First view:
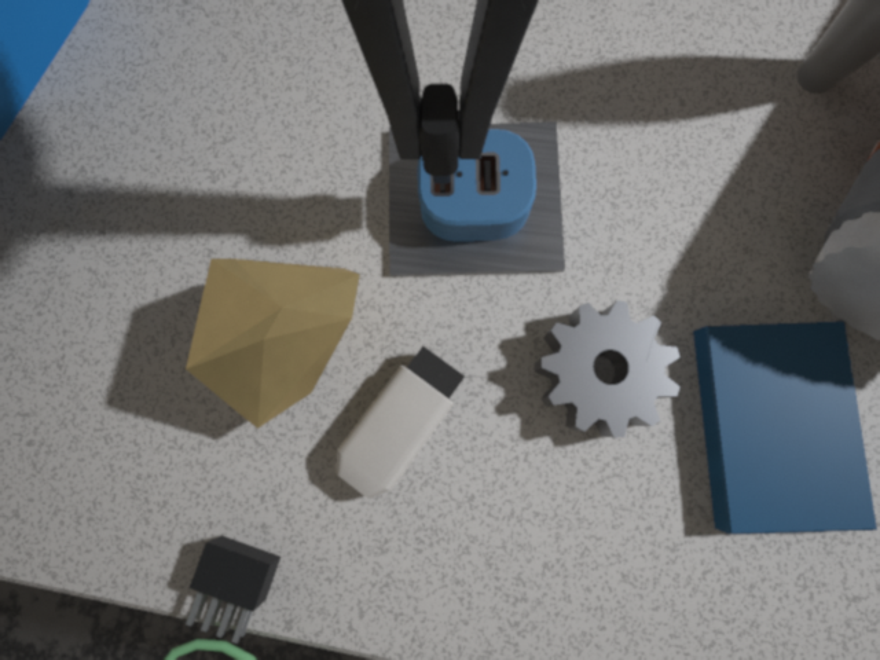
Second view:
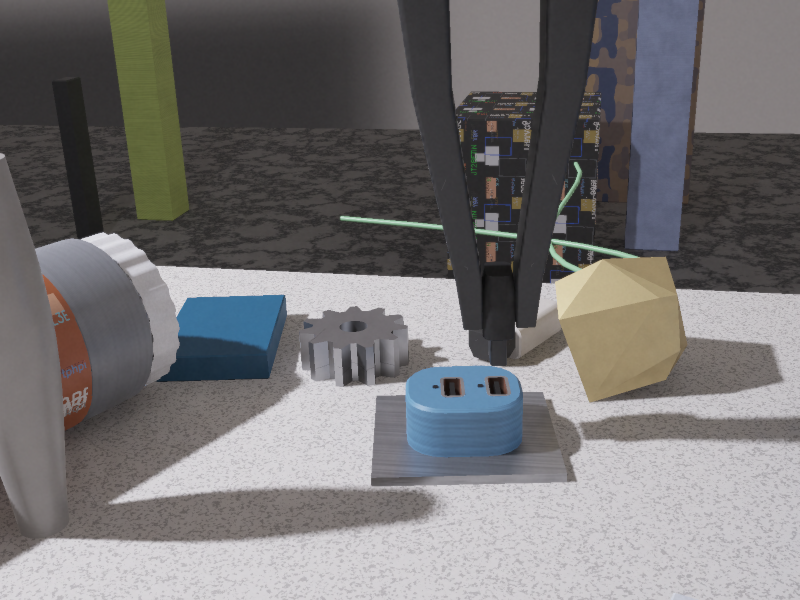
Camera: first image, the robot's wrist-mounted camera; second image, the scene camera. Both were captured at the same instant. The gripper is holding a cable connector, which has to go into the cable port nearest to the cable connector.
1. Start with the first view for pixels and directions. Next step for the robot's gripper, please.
Shift the cable connector 0.0011 m further from the camera. Then push it straight in.

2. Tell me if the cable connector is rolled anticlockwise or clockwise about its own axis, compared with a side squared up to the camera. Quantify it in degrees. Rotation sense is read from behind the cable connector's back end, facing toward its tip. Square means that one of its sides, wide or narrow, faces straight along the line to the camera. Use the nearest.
3° clockwise
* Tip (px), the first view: (441, 164)
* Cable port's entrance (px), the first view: (442, 175)
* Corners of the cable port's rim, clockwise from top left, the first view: (433, 157), (450, 156), (451, 193), (433, 193)
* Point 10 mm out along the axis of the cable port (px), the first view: (441, 160)
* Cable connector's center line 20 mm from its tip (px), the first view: (439, 130)
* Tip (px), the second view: (497, 358)
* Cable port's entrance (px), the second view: (497, 385)
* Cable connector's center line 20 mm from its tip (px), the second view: (497, 301)
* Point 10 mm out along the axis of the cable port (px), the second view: (497, 358)
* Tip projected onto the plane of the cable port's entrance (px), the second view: (497, 384)
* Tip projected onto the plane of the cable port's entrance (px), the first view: (442, 178)
